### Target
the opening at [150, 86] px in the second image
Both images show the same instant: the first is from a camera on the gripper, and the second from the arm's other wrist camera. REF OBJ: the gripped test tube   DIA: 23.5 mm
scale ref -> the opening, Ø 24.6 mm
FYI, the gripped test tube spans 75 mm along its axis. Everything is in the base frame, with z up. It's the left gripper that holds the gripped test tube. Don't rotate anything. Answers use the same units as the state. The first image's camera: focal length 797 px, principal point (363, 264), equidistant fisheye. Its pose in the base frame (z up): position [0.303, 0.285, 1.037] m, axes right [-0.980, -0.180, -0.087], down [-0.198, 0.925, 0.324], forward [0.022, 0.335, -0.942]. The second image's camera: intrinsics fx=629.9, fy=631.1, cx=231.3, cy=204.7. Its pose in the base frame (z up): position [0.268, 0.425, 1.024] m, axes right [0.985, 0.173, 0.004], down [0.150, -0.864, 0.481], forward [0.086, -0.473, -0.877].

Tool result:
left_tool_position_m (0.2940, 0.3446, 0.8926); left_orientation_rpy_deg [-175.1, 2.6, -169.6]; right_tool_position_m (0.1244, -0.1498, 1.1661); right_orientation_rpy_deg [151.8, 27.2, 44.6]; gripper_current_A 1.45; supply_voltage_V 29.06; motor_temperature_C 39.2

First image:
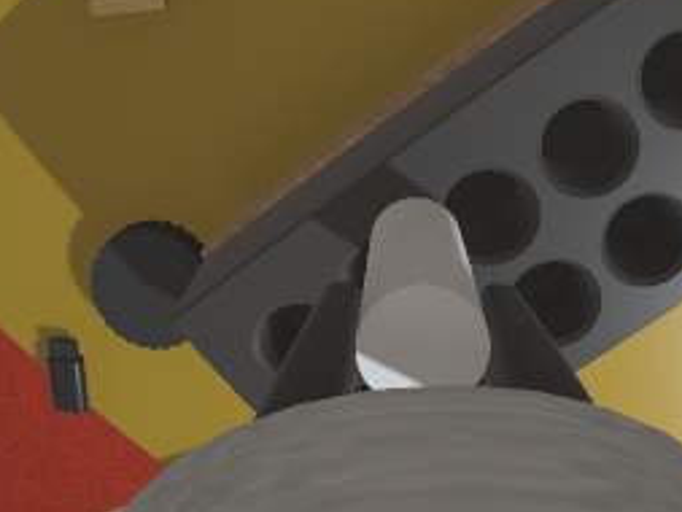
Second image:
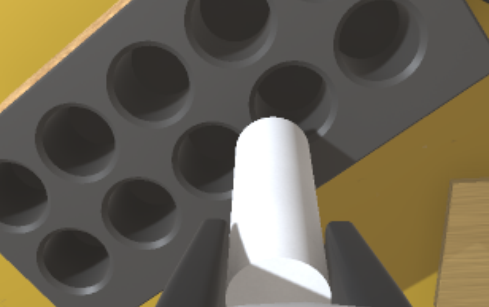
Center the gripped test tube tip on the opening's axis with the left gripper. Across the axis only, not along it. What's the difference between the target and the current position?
(-0.0418, 0.0124, -0.0028)
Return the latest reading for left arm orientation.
[-175.1, 2.6, -169.6]
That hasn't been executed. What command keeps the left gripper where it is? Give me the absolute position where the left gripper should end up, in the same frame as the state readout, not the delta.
(0.2940, 0.3446, 0.8926)
